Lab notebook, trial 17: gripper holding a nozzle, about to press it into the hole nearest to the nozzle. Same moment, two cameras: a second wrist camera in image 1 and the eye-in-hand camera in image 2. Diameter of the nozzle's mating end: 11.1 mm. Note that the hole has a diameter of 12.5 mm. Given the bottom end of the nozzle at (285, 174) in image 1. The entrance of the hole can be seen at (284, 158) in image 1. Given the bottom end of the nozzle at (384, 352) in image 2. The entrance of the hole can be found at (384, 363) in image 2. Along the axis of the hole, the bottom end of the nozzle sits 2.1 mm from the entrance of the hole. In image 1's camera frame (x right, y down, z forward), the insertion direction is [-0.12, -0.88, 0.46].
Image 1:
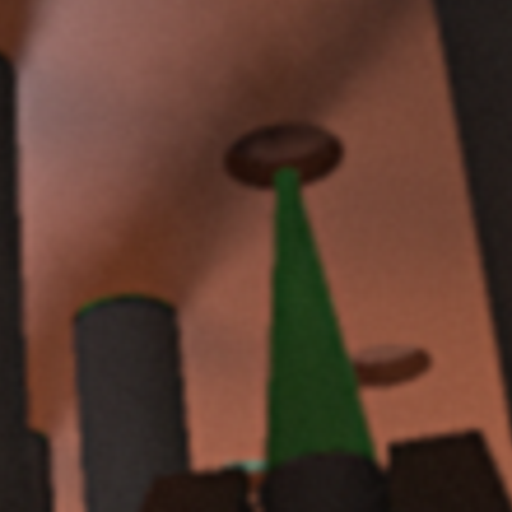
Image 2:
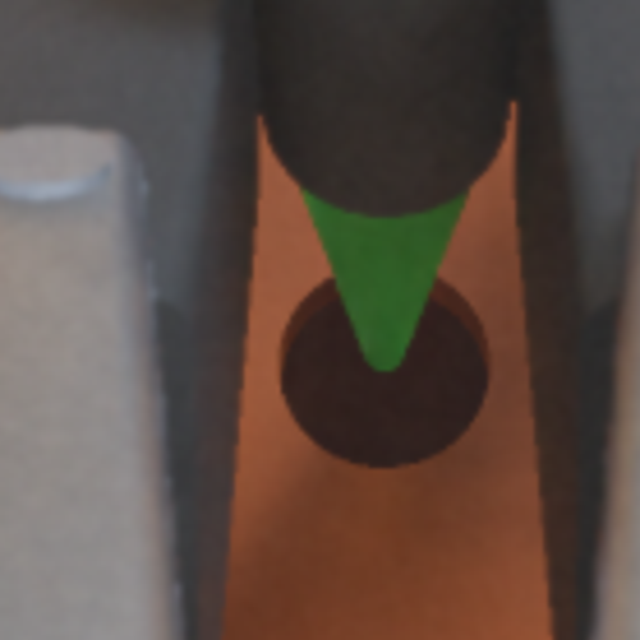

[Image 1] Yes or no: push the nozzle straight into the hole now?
Yes. It's lined up and straight, so push it straight in.
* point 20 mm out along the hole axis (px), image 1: (305, 331)
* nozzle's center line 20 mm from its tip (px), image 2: (385, 213)
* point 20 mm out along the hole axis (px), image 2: (383, 227)
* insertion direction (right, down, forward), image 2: [0.00, 0.56, 0.83]
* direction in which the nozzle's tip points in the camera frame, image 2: [0.00, 0.56, 0.83]
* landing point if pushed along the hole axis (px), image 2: (384, 365)
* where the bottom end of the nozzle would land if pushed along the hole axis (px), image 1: (283, 157)
